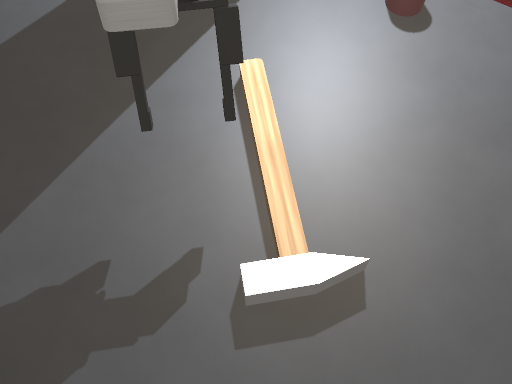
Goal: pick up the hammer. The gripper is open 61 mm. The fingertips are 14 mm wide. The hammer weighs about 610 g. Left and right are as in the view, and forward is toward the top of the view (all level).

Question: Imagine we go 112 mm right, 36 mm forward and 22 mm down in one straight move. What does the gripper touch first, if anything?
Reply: Nothing
